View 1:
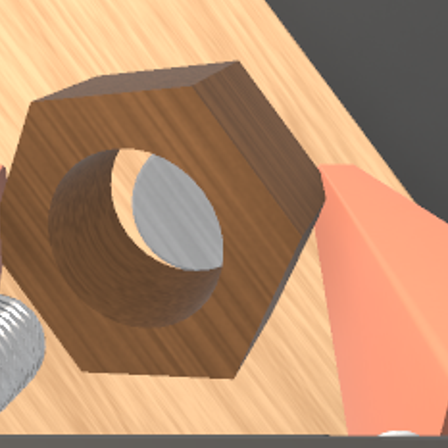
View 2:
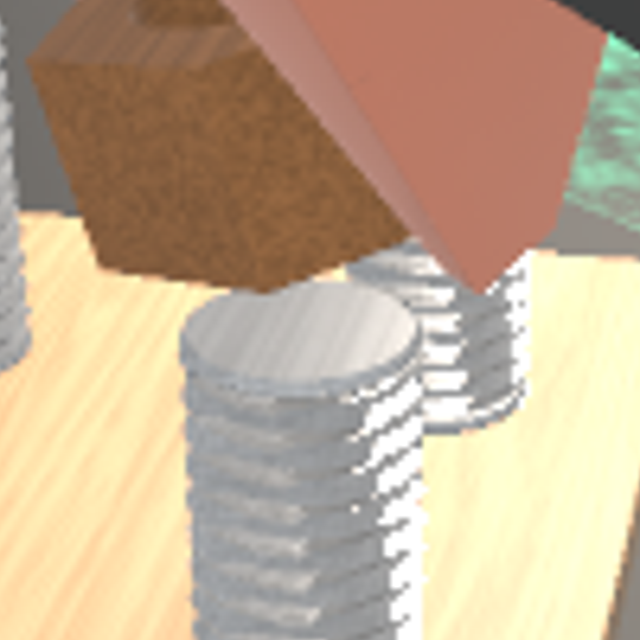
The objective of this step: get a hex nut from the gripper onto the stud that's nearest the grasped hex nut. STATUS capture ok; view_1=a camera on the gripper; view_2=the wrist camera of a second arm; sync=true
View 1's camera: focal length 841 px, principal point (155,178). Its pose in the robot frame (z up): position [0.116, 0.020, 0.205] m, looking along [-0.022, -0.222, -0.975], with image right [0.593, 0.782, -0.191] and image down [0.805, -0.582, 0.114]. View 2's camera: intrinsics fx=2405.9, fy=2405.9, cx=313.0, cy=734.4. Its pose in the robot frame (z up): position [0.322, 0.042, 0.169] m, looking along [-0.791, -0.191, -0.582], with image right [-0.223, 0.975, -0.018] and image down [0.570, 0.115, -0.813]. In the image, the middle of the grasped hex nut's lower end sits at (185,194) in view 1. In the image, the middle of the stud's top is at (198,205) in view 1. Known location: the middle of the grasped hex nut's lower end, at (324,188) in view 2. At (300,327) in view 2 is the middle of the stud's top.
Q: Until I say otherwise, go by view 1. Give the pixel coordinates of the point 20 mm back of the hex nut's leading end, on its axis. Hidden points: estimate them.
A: (133,239)
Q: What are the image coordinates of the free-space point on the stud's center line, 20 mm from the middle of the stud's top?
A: (178,225)
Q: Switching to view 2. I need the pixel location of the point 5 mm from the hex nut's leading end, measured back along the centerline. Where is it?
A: (310,137)
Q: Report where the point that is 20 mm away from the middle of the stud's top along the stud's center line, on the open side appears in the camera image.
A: (295,123)
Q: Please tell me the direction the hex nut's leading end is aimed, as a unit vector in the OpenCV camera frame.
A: [0.27, 0.80, 0.53]
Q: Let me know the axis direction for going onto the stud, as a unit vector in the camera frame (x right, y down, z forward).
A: [0.02, 0.81, 0.58]
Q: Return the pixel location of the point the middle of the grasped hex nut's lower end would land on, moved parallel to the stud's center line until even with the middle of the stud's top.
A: (326,315)
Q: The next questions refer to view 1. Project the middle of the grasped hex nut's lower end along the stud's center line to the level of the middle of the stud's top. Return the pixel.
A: (197,184)
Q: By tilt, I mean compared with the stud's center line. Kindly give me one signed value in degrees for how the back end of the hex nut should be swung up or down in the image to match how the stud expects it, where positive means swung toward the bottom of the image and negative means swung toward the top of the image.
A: -10°
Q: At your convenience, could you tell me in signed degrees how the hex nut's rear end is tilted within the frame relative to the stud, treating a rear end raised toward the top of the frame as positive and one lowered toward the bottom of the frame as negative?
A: -10°
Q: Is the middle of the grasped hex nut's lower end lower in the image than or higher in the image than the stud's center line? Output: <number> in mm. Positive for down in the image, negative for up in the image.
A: -3
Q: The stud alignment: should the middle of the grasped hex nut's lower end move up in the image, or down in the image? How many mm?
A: down, 3 mm
